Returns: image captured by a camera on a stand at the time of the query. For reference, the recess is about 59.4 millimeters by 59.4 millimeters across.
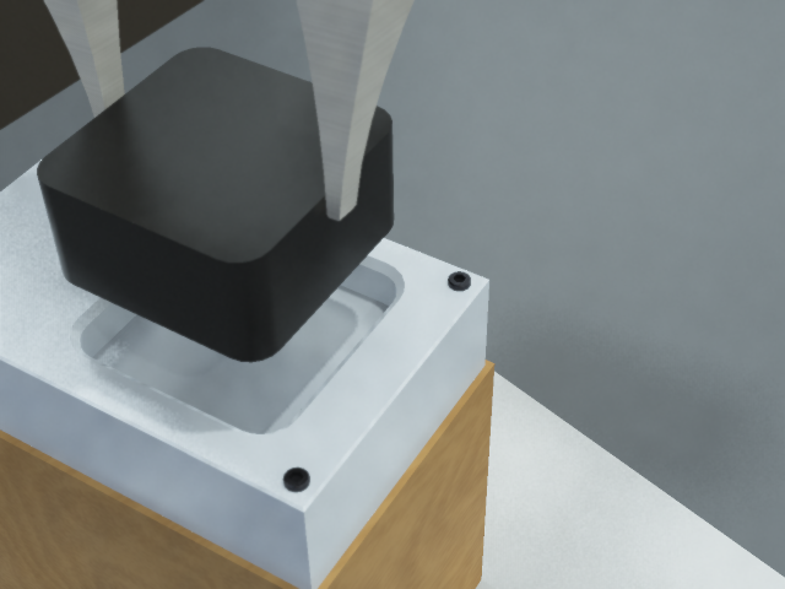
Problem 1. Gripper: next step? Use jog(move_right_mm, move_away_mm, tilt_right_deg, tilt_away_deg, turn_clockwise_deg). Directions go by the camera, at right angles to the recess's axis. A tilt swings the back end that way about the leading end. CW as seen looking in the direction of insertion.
jog(0.1, 0.1, 0, 0, 0)
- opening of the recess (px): [240, 308]
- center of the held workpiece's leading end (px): [231, 242]
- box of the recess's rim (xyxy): [64, 199, 408, 438]
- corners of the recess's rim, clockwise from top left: [64, 339], [215, 199], [408, 278], [270, 438]
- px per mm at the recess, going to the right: 4.2
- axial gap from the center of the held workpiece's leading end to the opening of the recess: 21 mm
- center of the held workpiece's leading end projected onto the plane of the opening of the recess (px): [239, 308]
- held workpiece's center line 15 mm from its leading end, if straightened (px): [224, 192]
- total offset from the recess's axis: 0 mm
